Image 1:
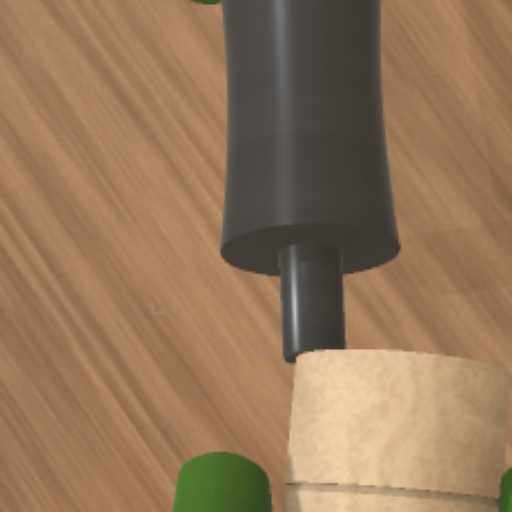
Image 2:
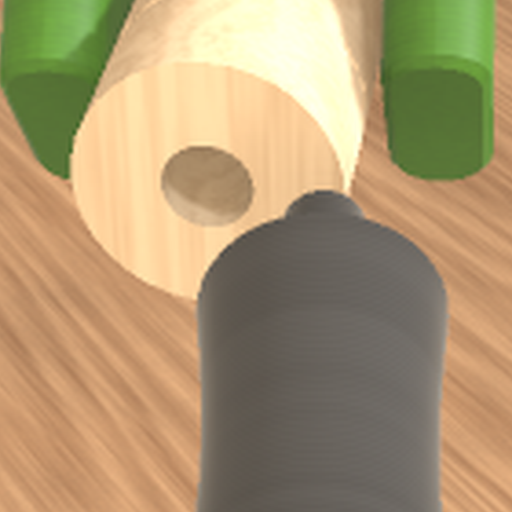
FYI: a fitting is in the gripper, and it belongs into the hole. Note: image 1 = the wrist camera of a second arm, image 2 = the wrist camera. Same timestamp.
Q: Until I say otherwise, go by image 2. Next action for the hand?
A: Tilt the fitting's back end 8° left, pivoting on its tip. Shift the fitting 8 mm left. Then guide it straight in.

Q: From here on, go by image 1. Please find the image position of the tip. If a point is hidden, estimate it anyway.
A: (314, 359)

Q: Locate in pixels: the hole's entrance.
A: (403, 367)

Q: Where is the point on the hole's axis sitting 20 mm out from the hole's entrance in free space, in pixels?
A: (421, 130)

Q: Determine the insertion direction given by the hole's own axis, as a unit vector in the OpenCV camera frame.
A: [-0.08, 0.99, -0.09]

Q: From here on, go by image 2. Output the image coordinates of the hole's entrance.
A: (207, 186)

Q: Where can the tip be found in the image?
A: (324, 222)

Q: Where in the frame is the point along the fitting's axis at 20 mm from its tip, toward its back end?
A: (320, 435)

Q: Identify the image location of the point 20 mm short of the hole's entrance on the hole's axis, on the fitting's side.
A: (144, 374)

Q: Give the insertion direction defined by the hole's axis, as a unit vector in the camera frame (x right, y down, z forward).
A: [0.15, -0.65, 0.74]

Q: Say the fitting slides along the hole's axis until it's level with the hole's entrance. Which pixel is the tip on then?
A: (325, 218)

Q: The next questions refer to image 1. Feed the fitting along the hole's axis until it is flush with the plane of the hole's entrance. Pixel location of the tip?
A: (314, 364)
